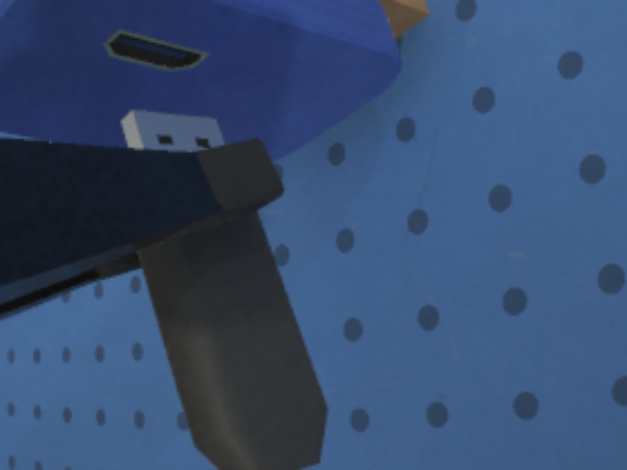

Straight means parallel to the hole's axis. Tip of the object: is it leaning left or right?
Left.

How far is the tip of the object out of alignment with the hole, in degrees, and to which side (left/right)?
7 degrees, left

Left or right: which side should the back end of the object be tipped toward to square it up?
Left
